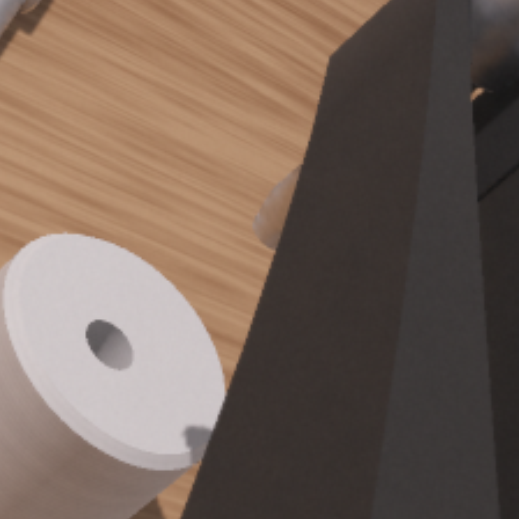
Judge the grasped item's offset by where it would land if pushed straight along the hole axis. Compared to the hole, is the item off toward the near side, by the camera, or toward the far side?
Toward the near side, 4.7 mm.
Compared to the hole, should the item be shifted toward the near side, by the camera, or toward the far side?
Toward the far side, 4.7 mm.
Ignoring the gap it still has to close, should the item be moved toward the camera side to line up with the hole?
No
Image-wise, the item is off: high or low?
Low
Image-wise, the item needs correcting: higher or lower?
Higher
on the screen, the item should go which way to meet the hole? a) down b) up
b
